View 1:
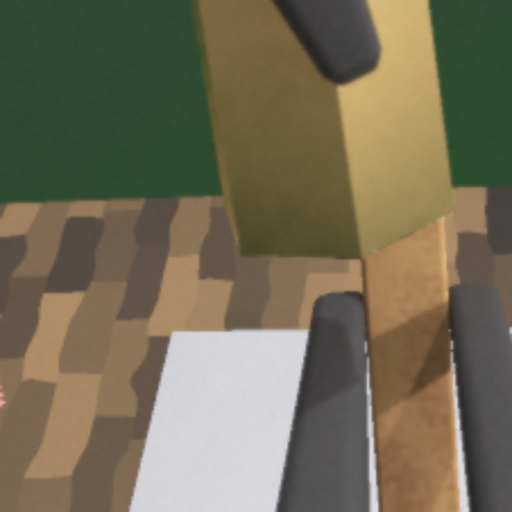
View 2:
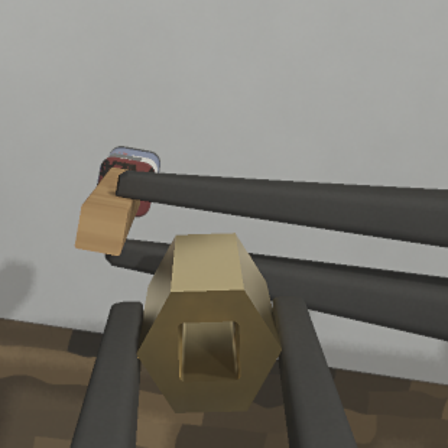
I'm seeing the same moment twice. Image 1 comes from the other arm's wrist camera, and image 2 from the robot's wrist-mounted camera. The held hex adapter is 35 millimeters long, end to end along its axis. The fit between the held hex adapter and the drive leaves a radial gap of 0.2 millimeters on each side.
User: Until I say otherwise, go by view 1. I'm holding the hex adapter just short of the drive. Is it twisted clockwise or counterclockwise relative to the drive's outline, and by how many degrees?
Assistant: Counterclockwise, 12 degrees.
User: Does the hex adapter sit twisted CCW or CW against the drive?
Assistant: It sits twisted 12° CCW.
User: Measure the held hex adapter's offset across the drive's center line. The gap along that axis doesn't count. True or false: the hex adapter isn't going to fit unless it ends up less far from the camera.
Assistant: False
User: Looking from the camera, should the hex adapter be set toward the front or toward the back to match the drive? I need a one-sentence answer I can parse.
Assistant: It should be set toward the back.
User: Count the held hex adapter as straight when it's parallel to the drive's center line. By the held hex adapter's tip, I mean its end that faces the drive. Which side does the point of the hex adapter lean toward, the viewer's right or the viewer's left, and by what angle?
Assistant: The viewer's right, 4°
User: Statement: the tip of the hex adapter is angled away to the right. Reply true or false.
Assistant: true
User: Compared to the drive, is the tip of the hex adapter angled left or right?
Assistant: Right.
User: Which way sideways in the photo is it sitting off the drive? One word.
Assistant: left
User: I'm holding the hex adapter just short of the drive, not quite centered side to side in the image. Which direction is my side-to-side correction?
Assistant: Rightward.
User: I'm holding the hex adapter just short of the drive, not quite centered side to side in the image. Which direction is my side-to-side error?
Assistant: Leftward.
